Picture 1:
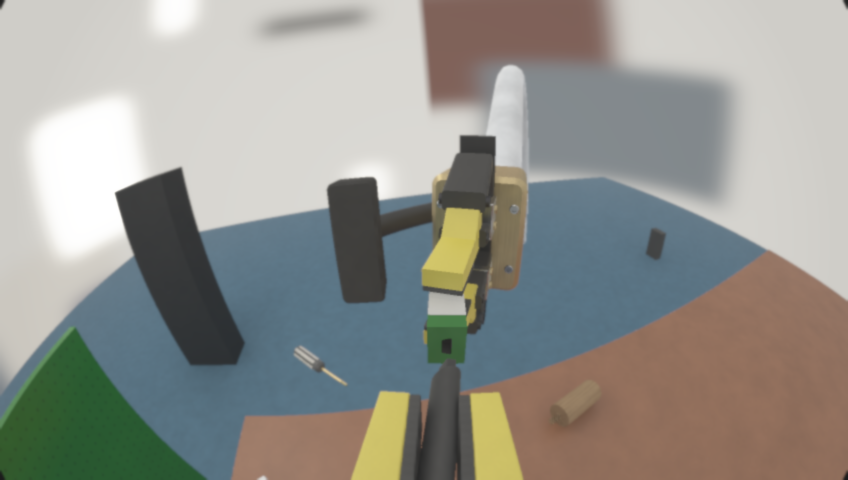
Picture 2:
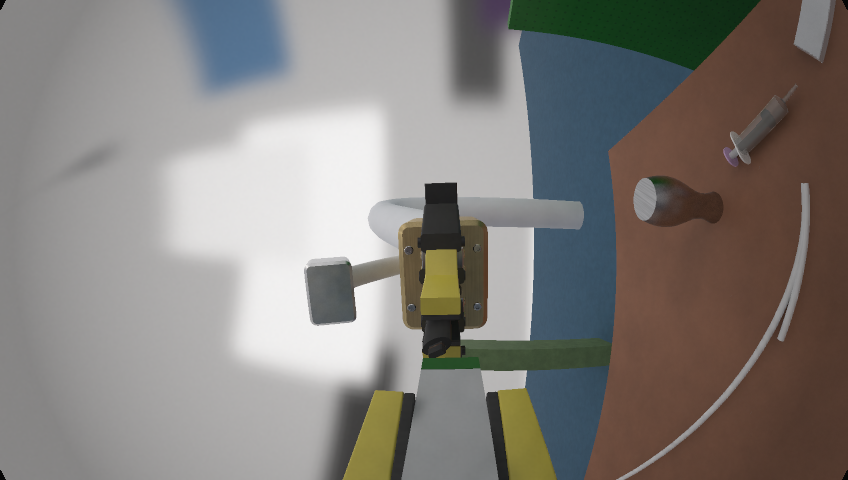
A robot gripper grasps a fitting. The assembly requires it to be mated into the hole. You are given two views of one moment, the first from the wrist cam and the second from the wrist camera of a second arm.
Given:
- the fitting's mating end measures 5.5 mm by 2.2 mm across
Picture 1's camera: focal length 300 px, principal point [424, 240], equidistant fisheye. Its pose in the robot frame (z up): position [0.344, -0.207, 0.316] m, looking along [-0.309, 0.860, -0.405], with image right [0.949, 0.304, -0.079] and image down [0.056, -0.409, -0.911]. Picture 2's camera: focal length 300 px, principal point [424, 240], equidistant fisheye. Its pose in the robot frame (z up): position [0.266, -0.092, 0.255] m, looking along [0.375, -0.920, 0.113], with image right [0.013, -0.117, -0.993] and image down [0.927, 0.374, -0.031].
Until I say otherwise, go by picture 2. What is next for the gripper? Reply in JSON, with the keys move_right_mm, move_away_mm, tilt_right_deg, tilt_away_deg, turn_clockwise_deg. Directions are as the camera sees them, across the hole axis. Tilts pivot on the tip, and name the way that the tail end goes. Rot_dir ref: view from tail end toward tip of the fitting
{"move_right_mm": 4.3, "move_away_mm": -0.1, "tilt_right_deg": 0, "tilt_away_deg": 4, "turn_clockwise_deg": -27}
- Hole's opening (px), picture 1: [446, 346]
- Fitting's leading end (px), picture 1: [446, 364]
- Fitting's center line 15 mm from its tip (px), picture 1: [442, 413]
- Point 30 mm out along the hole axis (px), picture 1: [446, 437]
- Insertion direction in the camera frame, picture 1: [0.05, -0.37, 0.93]
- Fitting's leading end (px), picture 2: [436, 354]
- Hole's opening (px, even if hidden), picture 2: [450, 375]
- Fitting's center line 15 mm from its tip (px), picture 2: [437, 331]
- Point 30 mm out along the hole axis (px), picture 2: [450, 329]
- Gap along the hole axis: 11.6 mm
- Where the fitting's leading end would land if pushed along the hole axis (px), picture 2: [434, 375]
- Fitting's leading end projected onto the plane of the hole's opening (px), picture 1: [446, 335]
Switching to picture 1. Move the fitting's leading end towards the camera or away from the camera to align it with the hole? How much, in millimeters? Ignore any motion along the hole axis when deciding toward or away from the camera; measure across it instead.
4.3 mm away
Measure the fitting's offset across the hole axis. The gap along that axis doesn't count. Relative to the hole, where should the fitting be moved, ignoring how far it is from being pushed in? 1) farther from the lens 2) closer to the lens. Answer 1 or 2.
1
